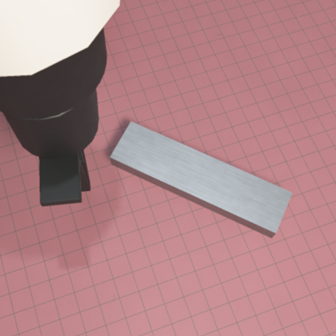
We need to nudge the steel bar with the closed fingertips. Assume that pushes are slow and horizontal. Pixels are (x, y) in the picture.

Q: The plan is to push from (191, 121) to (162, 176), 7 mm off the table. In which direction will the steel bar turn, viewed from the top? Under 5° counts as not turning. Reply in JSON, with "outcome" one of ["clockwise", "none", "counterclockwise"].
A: {"outcome": "counterclockwise"}
